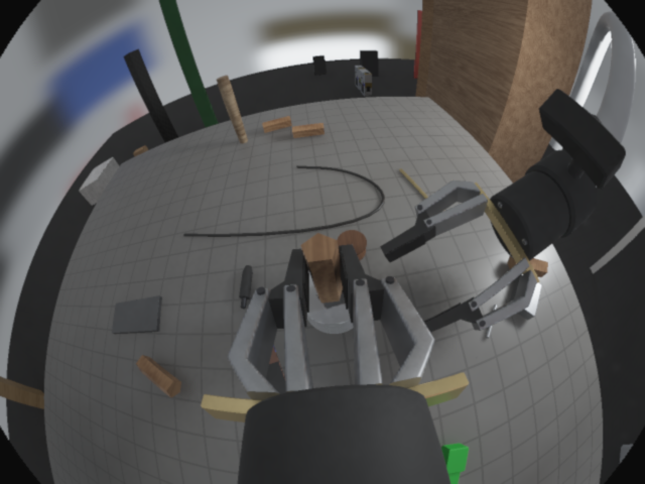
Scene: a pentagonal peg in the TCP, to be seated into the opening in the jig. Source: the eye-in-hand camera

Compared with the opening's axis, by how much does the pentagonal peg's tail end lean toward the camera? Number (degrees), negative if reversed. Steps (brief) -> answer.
If it were straight, the pentagonal peg would be seen about 22° from end-on
It's seen about 28° from end-on
Its tail end leans 28 - 22 = 6° away from the camera, so its bottom points toward the camera
Answer: -6
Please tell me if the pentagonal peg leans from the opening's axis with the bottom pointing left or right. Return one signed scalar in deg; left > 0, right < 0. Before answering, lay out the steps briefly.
Bottom at (329, 291)
50 mm back along its center line: (320, 251)
If it were straight, that would be at (323, 258)
The difference has a component of 1.9 px left
At about 1.76 px/mm, that's 1.9 / 1.76 = 1.1 mm
Its tail end leans asin(1.1 / 50) = 1° that way, so its bottom points right
Answer: -1
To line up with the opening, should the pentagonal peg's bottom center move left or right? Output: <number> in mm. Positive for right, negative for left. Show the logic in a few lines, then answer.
Bottom at (329, 291), opening at (332, 294)
Gap along the axis ≈ 6.6 mm
Pushed straight in, it lands at (330, 294)
Its miss has a component of 2.0 px left
Scale that way ≈ 1.29 px/mm
Offset = 2.0 / 1.29 = 1.6 mm
Answer: +1.6
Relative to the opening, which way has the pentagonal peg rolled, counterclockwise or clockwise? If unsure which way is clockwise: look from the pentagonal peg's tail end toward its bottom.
clockwise
